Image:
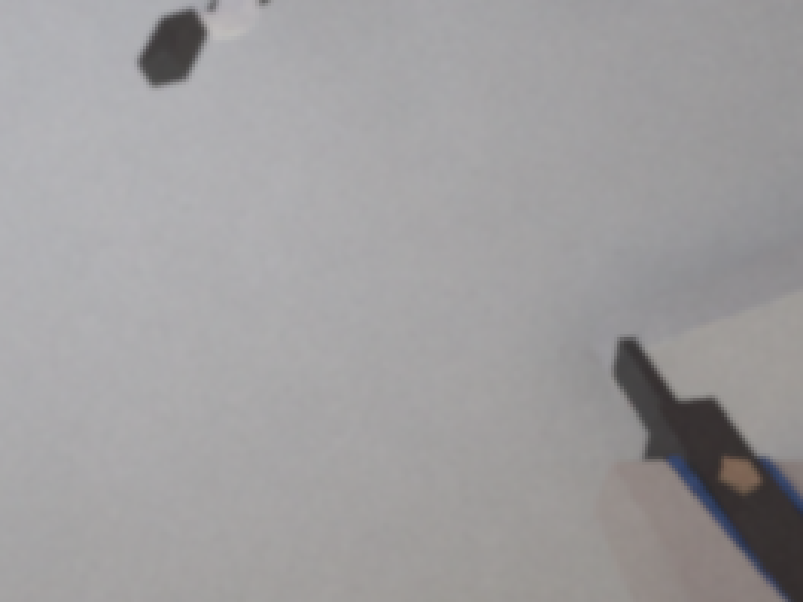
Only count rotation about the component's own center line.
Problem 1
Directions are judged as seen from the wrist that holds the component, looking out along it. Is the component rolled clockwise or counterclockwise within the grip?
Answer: Counterclockwise

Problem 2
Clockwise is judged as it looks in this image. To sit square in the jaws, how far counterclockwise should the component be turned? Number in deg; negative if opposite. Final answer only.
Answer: -11.5
